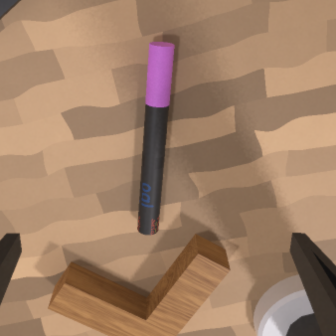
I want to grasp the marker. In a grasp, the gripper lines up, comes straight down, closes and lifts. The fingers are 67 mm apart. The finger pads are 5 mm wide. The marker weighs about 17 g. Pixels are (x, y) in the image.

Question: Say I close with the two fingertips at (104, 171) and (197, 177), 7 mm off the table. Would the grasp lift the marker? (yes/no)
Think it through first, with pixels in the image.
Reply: Way in: clear.
The fingers overlap it by 9 mm from their tips.
Width at the pads: 15 mm
Once gripped, the pads press on it head-on.
Weight: about 17 g
Center of mass: (154, 143), 25 mm horizontally from the middle of where it's gripped
The pads can hold that.
Answer: yes
